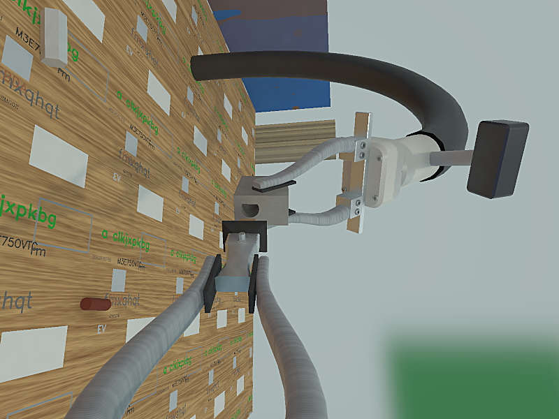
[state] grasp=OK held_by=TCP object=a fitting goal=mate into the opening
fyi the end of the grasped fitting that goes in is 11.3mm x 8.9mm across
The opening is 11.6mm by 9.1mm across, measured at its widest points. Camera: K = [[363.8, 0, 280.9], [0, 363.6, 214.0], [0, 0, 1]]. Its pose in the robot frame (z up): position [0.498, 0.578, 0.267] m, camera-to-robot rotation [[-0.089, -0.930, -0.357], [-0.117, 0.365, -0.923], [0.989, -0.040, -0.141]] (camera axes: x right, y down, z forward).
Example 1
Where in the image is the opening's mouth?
[250, 209]
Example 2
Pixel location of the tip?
[248, 223]
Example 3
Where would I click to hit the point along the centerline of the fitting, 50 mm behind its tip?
[238, 263]
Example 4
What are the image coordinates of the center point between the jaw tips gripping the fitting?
[238, 263]
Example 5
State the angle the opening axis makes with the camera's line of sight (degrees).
21°
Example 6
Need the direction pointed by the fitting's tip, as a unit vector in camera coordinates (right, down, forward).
[0.01, -0.36, 0.93]
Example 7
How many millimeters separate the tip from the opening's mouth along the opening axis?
13.8 mm
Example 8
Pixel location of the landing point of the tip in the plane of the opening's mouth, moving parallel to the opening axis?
[250, 215]
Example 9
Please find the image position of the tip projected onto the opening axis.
[247, 217]
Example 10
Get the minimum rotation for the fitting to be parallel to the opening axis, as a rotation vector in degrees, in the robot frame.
[0, 0, 0]
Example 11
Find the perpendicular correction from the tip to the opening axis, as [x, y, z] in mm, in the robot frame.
[4.1, 0.0, 0.4]
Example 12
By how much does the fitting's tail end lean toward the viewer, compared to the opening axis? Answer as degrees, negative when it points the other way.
0
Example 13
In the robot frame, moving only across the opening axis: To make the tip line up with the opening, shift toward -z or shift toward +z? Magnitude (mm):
+z, 0.4 mm
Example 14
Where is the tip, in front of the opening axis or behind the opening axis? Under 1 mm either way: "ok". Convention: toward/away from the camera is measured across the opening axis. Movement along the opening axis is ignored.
Behind
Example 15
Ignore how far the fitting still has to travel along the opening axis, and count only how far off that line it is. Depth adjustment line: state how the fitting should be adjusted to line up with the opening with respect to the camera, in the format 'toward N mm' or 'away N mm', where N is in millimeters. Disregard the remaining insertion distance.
toward 4.0 mm
